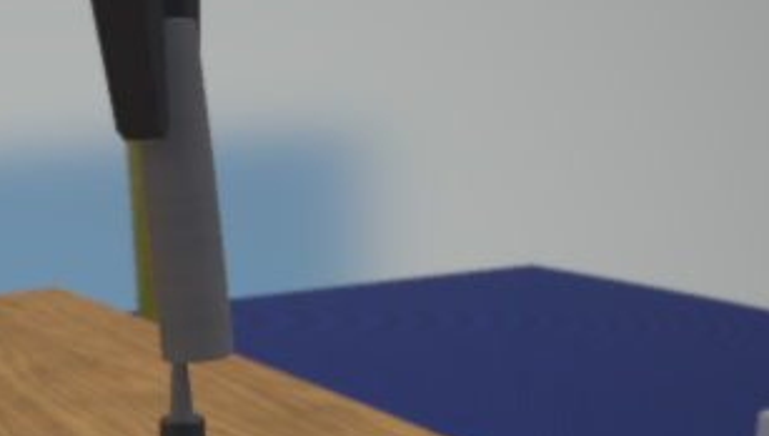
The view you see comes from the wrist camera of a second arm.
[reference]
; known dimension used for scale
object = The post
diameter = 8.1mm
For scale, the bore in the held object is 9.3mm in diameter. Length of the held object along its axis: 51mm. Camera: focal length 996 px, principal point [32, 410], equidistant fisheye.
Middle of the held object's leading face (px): [198, 356]
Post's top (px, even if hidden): [179, 360]
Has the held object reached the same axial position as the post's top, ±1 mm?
Yes
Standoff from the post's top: 1.0 mm
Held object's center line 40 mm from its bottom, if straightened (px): [181, 92]
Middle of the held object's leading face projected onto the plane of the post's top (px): [198, 362]
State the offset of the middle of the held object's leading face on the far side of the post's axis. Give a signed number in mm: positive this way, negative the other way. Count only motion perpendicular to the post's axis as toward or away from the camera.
-2.4
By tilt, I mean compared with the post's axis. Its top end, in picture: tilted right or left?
left
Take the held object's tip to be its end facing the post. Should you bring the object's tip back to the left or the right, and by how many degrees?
The left, 3°
